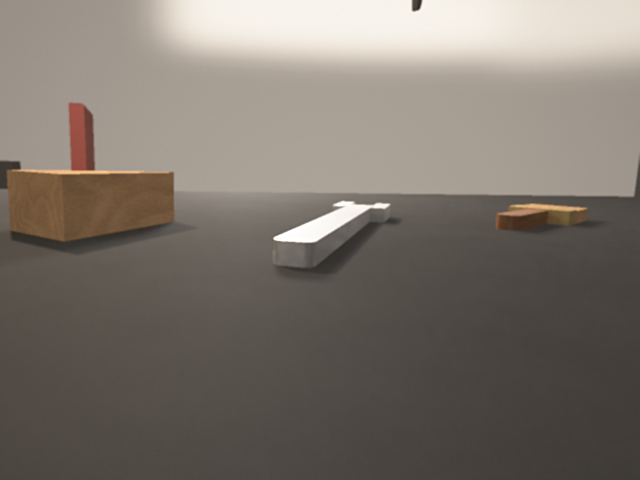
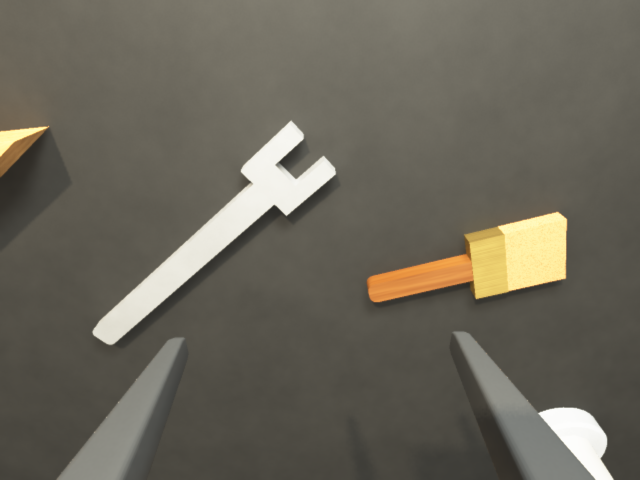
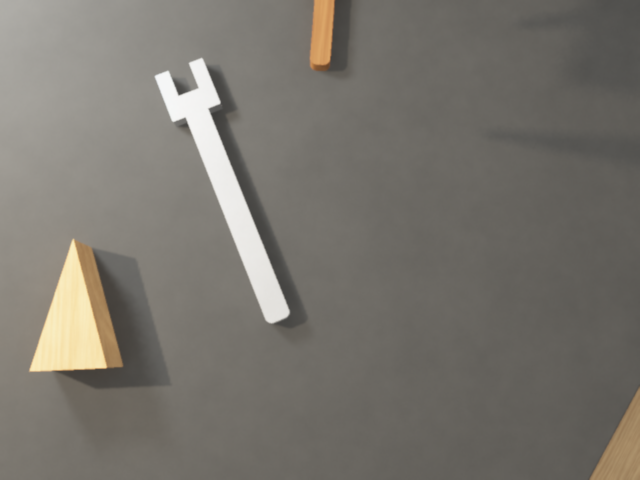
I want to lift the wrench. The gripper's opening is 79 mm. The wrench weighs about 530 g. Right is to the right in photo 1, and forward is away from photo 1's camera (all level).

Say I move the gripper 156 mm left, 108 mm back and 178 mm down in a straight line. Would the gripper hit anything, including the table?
Yes.
